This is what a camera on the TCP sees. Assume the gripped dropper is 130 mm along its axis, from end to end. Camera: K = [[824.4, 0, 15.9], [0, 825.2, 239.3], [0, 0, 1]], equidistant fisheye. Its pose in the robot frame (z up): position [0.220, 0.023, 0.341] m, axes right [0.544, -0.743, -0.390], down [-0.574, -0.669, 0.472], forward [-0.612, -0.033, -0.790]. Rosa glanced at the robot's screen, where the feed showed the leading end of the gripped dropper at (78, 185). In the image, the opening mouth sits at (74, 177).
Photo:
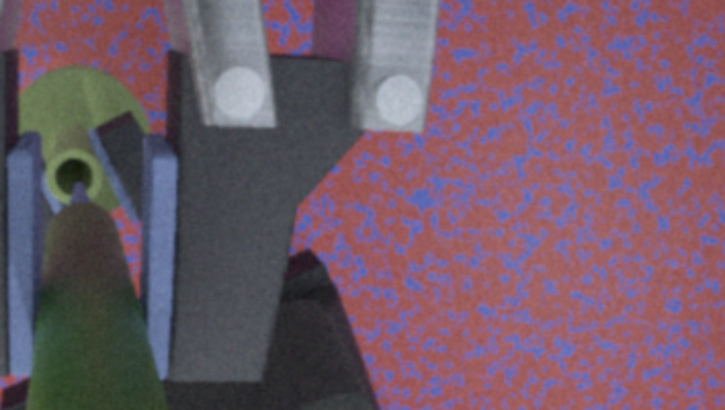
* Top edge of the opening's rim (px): (74, 157)
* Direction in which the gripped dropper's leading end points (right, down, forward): [0.06, -0.22, 0.97]
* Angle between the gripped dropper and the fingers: 87.4°
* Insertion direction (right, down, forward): [0.08, -0.24, 0.97]
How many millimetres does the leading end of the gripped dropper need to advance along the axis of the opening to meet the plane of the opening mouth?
Hard to tell from nearly end-on: probably 2 to 22 mm. A look from the side would help.
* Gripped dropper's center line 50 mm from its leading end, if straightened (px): (77, 243)
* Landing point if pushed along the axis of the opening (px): (79, 173)
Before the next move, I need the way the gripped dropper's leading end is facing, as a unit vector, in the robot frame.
[-0.44, 0.07, -0.90]
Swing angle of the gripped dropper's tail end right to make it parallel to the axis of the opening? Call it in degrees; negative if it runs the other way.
-1.0
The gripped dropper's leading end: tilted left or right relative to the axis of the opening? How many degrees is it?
Left, 1.0°
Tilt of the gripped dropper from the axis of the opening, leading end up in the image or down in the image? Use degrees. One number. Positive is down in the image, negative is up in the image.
1.5
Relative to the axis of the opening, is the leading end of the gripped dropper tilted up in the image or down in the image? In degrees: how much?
Down, 1.5°
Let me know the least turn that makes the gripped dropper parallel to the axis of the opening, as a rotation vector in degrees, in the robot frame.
[0, -2, 0]
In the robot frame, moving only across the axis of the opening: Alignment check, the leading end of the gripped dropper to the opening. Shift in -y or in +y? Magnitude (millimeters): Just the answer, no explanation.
+y, 0.2 mm
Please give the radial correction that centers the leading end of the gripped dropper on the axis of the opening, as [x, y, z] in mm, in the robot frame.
[-1.4, 0.2, 0.6]
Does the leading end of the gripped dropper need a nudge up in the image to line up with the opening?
No
